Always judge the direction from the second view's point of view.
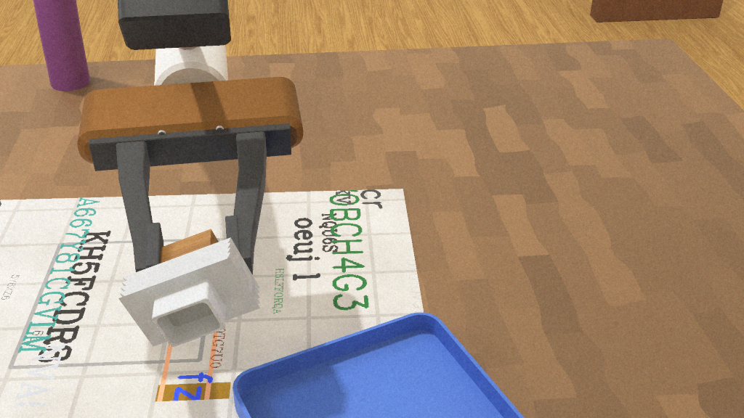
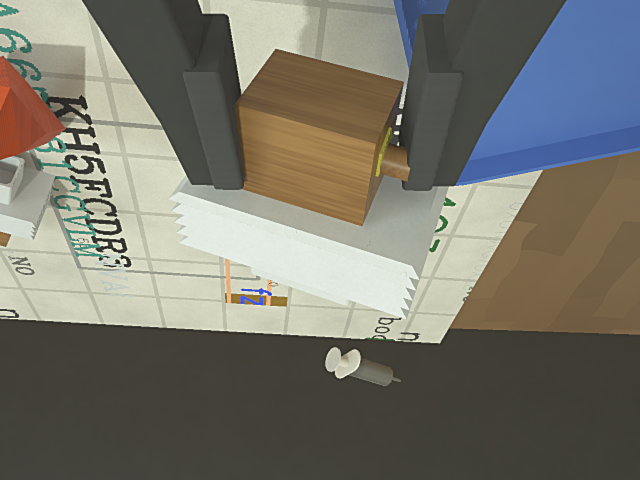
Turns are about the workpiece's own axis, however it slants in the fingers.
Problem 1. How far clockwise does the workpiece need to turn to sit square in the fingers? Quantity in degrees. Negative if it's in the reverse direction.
-20

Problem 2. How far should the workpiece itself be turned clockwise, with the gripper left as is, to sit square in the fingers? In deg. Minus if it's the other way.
-20
